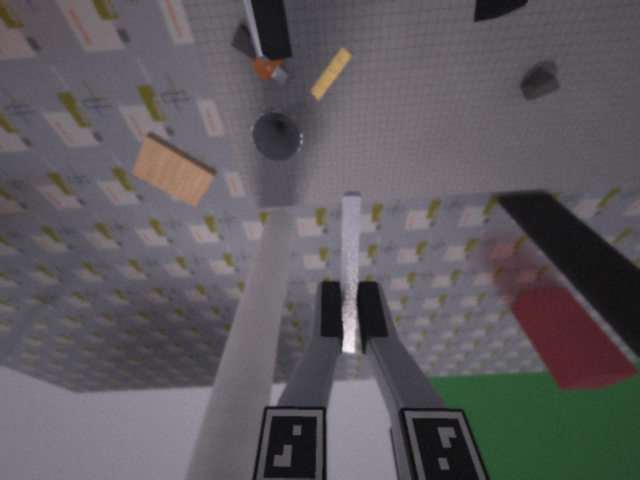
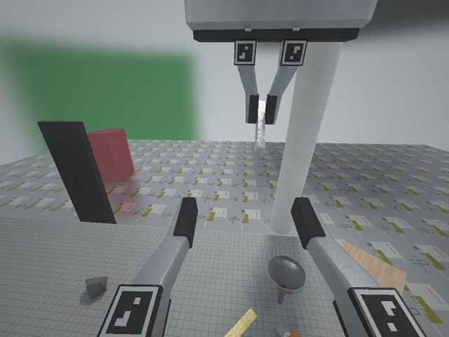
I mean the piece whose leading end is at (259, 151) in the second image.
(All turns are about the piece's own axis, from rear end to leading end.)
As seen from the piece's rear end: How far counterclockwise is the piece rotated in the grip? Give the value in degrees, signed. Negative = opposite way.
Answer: 8
